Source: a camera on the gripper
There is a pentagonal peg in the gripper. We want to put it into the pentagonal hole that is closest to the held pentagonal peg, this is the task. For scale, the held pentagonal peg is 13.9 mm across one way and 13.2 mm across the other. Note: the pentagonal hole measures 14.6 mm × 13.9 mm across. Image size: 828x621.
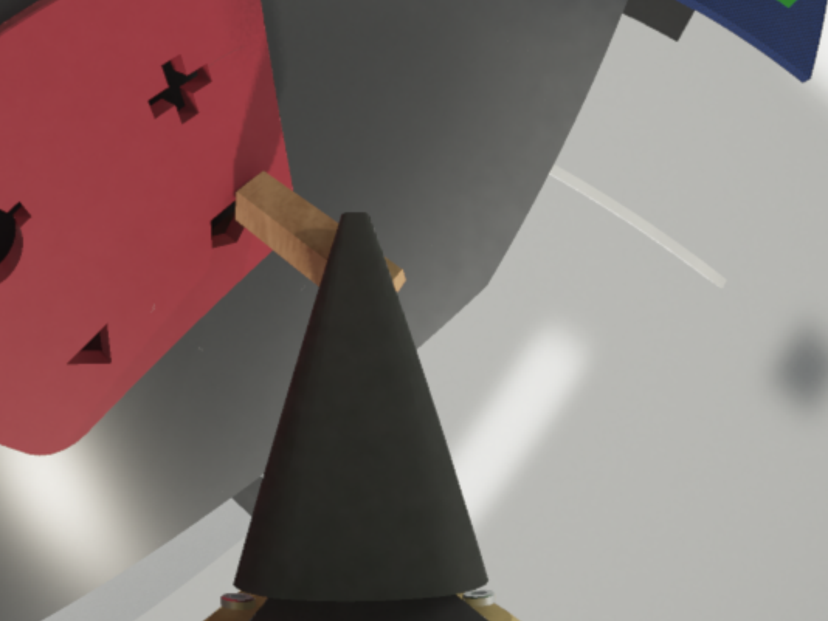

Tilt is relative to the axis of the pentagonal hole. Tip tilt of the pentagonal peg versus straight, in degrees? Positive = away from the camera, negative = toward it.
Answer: -2°
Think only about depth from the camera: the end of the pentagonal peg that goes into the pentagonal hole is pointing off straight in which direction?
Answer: Toward the camera
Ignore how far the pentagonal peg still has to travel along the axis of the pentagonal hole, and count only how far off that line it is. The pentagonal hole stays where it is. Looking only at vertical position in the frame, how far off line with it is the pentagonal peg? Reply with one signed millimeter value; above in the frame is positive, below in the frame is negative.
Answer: +9 mm
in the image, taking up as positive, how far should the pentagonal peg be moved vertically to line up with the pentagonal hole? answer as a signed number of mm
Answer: -9 mm
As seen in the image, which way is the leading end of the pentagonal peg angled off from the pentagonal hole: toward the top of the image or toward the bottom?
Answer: top
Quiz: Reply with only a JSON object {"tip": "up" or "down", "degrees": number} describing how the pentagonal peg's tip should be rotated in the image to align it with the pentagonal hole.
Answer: {"tip": "down", "degrees": 3}
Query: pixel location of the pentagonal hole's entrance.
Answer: (230, 224)
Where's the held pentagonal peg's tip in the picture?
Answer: (254, 196)
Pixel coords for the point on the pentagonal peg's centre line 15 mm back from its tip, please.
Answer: (296, 228)
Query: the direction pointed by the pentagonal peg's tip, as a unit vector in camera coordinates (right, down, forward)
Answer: [-0.75, -0.58, 0.32]
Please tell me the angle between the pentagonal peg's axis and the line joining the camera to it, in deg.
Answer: 55
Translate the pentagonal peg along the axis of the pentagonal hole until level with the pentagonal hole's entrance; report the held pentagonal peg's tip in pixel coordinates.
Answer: (246, 191)
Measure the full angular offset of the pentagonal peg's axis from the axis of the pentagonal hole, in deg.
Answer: 4
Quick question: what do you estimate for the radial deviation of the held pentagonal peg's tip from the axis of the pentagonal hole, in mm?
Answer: 10
